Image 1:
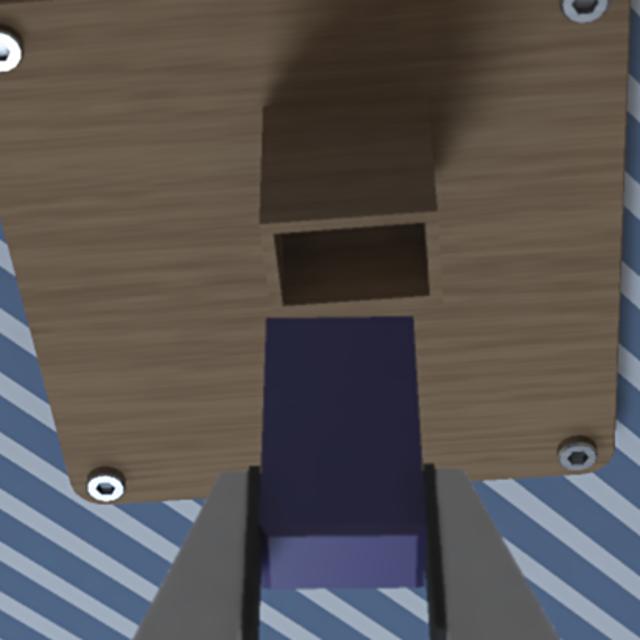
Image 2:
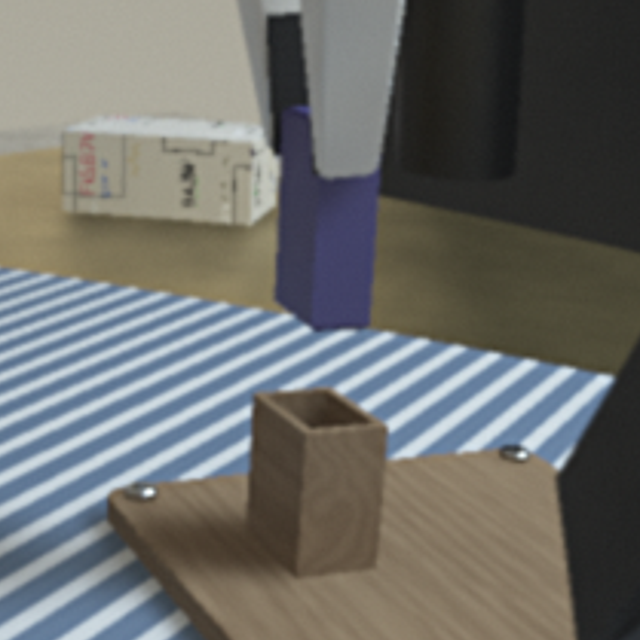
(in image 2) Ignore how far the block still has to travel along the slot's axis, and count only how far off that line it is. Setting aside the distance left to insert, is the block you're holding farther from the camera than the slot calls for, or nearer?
Nearer
